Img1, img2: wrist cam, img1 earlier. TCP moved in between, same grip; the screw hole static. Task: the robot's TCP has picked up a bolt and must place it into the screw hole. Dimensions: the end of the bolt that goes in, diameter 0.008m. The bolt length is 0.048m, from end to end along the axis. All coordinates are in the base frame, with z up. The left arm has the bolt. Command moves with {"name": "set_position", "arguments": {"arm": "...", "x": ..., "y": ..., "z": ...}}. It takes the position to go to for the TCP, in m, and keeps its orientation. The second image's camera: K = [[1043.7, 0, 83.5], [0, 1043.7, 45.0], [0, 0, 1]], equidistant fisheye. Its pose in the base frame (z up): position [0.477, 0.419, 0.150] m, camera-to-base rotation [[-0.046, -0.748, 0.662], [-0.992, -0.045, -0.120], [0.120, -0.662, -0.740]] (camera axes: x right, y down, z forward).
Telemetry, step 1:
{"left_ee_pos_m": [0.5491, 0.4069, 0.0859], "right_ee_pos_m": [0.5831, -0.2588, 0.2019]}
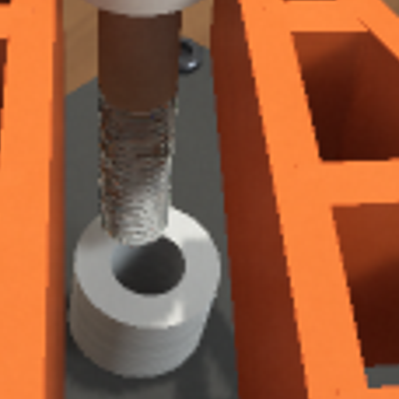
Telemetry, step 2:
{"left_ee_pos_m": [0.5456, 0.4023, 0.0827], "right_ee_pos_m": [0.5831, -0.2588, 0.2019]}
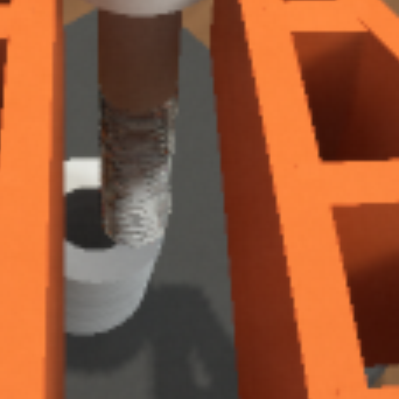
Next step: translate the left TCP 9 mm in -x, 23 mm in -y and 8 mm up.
{"name": "set_position", "arguments": {"arm": "left", "x": 0.5366, "y": 0.3793, "z": 0.0907}}
